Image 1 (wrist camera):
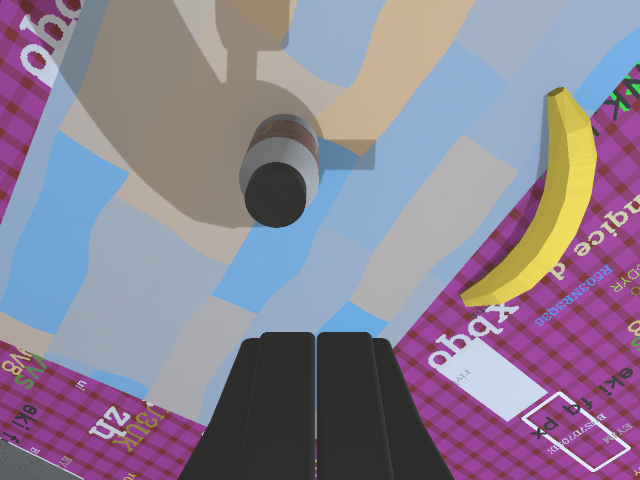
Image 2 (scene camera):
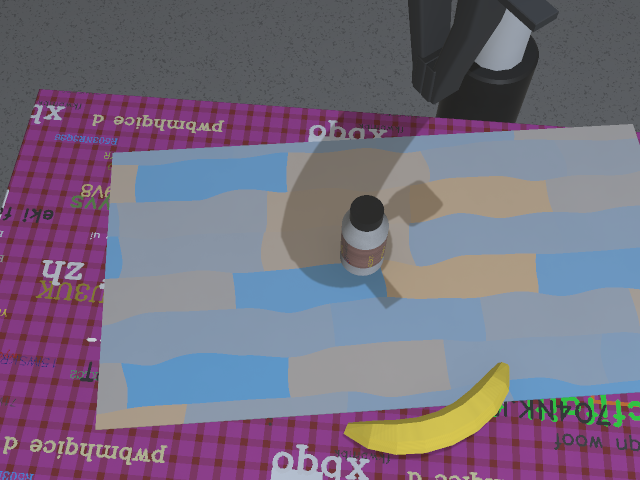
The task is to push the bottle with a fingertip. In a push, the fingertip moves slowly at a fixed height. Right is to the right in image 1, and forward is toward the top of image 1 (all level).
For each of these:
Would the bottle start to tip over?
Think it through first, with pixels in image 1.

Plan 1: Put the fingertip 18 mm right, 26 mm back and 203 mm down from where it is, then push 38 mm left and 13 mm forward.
Center of mass: (281, 167)
Path: (349, 158) to (278, 135)
The push is 34 mm up, and the edge of the base is 20 mm past the center of mass.
Tipping takes table friction over about 0.6, and most tables have less.
Answer: No
